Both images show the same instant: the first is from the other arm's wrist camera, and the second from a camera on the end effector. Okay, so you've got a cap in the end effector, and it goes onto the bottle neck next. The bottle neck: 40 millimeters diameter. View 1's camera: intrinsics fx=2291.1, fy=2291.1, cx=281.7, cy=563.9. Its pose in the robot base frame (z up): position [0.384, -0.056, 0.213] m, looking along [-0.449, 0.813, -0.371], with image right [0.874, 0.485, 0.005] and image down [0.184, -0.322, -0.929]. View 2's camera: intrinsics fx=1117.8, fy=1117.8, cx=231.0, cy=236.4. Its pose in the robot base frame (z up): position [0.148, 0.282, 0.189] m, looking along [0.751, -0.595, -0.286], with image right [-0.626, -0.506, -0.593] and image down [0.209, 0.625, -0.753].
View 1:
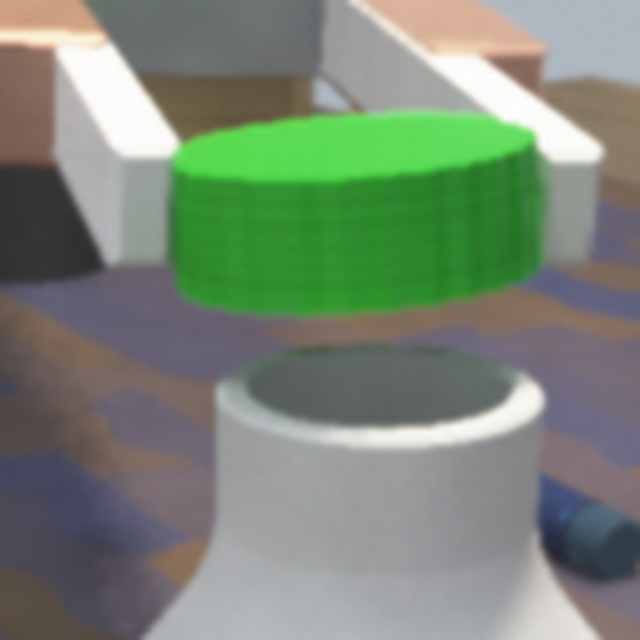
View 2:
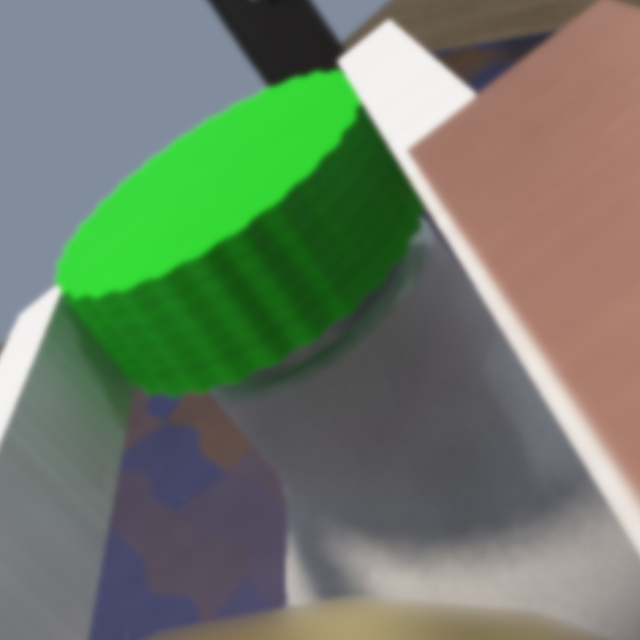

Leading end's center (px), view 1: [358, 271]
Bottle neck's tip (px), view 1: [379, 387]
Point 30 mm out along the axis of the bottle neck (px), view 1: [384, 143]
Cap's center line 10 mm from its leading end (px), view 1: [353, 192]
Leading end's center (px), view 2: [270, 273]
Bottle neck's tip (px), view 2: [312, 299]
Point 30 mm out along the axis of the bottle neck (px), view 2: [186, 138]
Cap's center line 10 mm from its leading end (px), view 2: [229, 214]
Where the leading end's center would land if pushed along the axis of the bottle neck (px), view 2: [319, 336]
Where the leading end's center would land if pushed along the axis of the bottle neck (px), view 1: [357, 358]
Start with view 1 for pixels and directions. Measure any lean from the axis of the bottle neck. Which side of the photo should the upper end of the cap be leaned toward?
The right.
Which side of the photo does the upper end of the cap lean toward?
The left.
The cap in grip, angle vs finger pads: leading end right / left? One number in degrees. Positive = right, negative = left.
+7
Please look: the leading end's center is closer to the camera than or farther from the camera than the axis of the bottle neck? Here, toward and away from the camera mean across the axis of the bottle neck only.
Farther
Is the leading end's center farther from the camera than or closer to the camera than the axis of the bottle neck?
Farther
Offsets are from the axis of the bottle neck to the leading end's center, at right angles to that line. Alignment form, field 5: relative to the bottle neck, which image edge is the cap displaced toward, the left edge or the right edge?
Left edge
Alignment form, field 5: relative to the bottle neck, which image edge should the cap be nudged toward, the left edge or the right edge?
Right edge
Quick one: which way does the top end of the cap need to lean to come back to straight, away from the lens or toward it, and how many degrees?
Toward the lens, 2°
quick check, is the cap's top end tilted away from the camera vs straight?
yes
